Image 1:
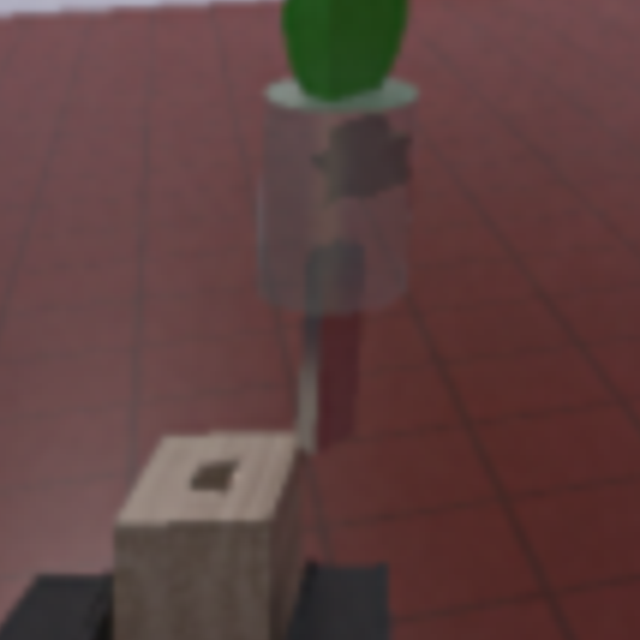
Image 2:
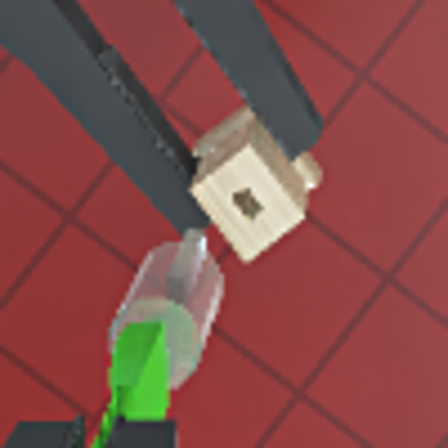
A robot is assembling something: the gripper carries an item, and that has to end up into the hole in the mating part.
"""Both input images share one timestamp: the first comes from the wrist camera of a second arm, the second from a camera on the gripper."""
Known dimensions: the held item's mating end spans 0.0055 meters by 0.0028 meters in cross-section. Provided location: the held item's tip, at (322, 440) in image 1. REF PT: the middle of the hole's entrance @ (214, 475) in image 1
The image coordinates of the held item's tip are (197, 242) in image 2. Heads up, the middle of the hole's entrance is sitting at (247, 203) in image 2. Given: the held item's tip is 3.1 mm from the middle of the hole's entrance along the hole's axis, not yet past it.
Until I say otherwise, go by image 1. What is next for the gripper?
Swing the item's tail end 3° left, pivoting on its tip. Roll it 33° counterclockwise, as seen from its tail end. Shift the item 9.5 mm left and 2.7 mm to the far side. Then slide it straight in.
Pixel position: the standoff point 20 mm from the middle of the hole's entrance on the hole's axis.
(215, 243)
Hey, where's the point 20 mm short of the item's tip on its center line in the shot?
(336, 209)
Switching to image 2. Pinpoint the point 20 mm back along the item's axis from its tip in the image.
(171, 305)
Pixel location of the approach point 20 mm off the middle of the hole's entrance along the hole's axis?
(235, 258)
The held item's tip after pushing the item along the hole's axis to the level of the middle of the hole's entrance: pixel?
(199, 234)
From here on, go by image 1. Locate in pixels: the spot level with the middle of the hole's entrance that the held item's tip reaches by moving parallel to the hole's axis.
(322, 476)
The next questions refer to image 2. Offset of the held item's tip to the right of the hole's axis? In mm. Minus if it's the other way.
-6.7
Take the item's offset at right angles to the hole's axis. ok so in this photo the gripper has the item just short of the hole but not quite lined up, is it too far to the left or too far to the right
too far to the left
